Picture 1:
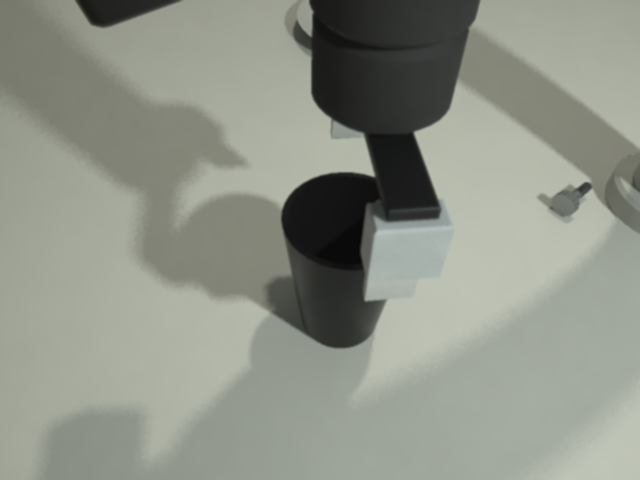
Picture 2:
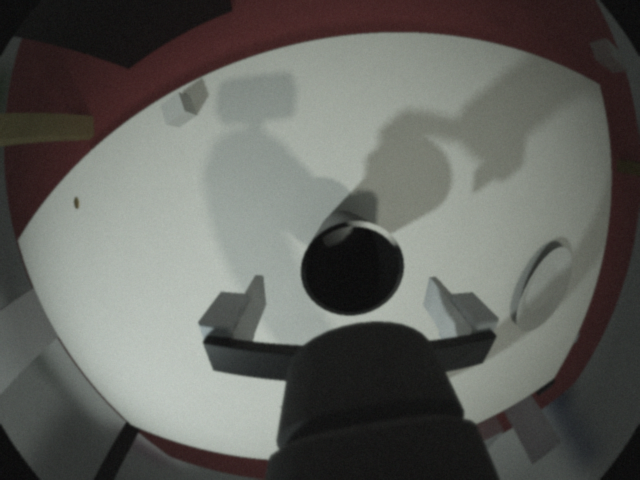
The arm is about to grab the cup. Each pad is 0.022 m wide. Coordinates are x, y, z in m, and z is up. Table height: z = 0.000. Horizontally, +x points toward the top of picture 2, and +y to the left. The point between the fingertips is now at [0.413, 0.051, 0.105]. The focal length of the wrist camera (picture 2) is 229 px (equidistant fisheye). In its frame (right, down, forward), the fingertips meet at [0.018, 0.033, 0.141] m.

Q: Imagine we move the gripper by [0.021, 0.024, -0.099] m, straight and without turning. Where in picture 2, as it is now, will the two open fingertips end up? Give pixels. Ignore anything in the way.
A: [263, 222] and [367, 224]

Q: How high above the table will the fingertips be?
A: 0.006 m

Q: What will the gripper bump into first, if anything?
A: The cup

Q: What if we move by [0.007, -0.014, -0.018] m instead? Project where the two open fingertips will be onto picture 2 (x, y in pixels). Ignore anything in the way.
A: [289, 269] and [434, 269]

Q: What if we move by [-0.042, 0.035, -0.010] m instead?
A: [232, 326] and [367, 332]

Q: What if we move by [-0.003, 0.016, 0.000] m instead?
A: [242, 291] and [403, 295]

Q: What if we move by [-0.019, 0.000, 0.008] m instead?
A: [266, 320] and [423, 320]

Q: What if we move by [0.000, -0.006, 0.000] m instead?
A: [273, 289] and [432, 290]

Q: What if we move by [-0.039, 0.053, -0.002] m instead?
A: [208, 326] and [344, 336]

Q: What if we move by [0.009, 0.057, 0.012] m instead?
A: [178, 279] and [343, 289]

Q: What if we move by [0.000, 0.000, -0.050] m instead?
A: [279, 260] and [403, 261]
